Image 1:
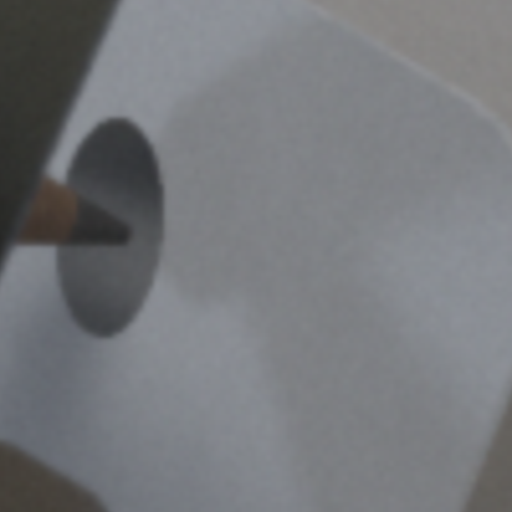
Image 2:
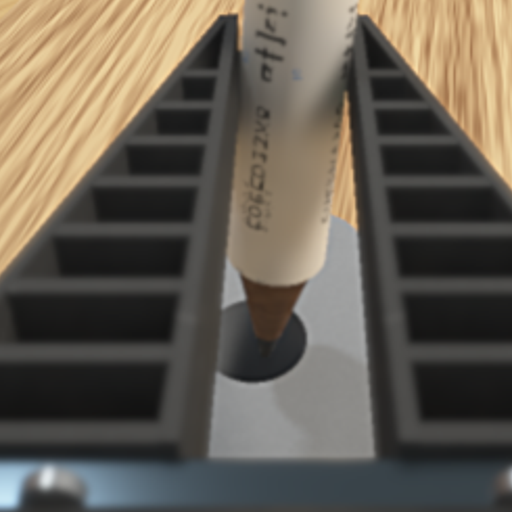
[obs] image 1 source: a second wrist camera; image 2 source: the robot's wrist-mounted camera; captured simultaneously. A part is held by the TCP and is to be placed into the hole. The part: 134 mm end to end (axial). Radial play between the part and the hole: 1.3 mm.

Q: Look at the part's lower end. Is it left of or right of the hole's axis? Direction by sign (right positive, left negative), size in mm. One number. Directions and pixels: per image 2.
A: +1.8

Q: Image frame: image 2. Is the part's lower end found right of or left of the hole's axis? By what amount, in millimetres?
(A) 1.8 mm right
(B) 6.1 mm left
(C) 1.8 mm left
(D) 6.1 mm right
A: A

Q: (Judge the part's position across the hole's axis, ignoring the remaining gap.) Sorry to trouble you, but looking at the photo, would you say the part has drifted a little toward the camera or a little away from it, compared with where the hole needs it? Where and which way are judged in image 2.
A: toward

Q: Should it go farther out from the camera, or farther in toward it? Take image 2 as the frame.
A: Farther out from the camera, 3.9 mm.

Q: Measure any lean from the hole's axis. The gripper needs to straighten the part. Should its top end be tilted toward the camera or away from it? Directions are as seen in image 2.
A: toward

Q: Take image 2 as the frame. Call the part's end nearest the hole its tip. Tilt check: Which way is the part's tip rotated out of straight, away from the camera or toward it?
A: The tip is rotated 6° toward the camera.

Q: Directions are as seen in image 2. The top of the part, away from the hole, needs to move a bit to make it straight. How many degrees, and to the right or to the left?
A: 6° to the left

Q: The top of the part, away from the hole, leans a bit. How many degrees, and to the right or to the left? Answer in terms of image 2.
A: 6° to the right
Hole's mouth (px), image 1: [106, 226]
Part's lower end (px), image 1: [126, 235]
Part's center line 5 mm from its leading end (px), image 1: [71, 219]
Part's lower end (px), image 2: [265, 354]
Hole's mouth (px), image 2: [255, 338]
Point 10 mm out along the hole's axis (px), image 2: [253, 301]
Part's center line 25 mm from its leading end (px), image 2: [276, 244]
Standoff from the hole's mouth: 0.3 mm
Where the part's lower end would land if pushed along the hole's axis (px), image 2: [265, 355]
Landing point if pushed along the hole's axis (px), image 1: [129, 235]
